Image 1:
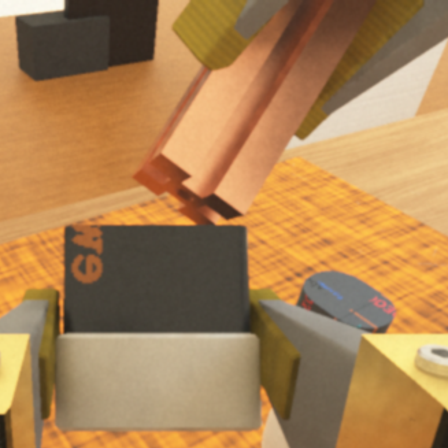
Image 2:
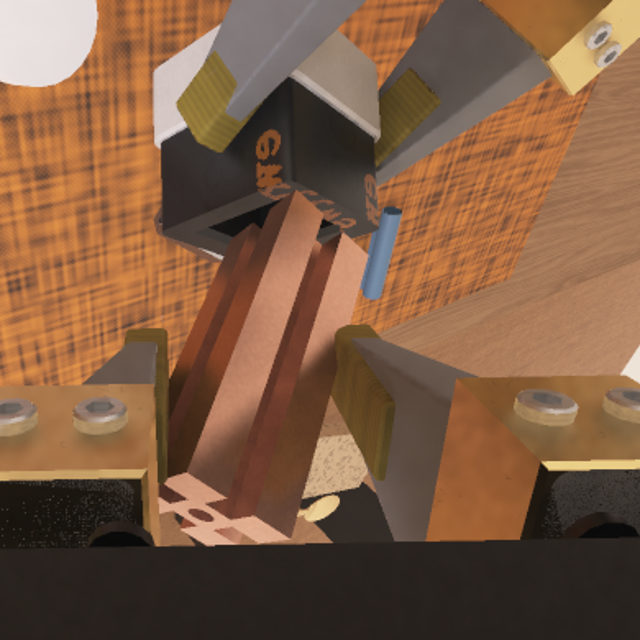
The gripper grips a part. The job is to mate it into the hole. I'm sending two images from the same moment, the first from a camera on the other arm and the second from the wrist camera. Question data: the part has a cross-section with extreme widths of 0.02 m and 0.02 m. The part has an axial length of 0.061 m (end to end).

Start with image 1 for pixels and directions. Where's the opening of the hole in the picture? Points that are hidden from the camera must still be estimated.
(147, 248)
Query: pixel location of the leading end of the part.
(183, 194)
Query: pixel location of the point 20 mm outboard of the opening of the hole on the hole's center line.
(146, 163)
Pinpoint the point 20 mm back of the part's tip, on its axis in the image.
(233, 114)
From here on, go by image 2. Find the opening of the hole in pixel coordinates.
(270, 231)
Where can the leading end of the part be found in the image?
(297, 247)
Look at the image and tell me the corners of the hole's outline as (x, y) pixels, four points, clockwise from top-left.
(204, 232), (280, 202), (336, 229), (261, 253)
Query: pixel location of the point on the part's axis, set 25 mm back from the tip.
(263, 340)
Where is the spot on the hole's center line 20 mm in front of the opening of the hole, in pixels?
(273, 318)
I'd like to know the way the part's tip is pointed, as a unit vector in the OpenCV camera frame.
[0.34, -0.80, 0.50]
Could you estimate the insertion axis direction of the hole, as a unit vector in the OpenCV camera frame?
[-0.02, -0.99, 0.12]
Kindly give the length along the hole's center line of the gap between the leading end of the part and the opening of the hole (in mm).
8.4
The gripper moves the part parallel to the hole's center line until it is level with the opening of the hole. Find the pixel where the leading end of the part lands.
(295, 207)
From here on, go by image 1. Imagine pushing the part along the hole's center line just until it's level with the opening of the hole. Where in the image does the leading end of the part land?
(184, 234)
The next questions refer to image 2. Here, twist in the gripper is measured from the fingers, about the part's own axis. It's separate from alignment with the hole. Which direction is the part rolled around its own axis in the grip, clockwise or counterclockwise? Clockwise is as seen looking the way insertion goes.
Clockwise
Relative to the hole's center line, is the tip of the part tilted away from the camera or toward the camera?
Away
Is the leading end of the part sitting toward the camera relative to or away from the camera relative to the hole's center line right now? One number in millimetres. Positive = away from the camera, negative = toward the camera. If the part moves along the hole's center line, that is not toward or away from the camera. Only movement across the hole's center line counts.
-11.8
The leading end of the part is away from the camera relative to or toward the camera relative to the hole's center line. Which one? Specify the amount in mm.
11.8 mm toward
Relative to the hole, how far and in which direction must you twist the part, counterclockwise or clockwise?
Twist it 14° clockwise.
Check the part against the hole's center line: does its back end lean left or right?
Left
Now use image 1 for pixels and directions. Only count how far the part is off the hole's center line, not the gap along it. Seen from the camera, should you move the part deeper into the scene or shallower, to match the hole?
Deeper
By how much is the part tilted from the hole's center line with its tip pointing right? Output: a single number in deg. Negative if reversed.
-32
